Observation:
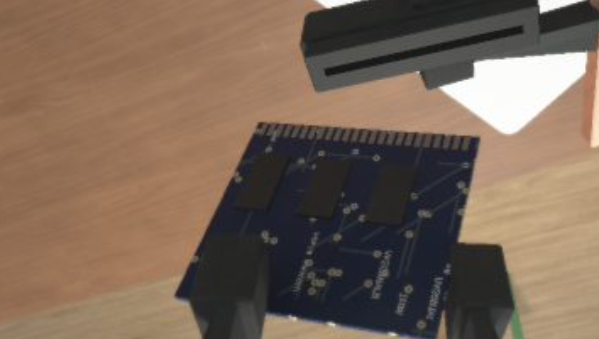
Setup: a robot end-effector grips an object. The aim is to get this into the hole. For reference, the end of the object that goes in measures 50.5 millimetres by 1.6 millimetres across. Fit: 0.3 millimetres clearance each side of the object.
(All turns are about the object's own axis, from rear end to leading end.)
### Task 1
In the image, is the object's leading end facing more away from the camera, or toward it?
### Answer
Away
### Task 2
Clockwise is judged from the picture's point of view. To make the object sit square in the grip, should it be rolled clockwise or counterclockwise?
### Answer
Clockwise
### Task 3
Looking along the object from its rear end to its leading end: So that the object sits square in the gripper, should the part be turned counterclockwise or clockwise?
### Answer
Clockwise
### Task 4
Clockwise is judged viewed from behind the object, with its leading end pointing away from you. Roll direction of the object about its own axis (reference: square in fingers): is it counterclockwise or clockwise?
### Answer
Counterclockwise
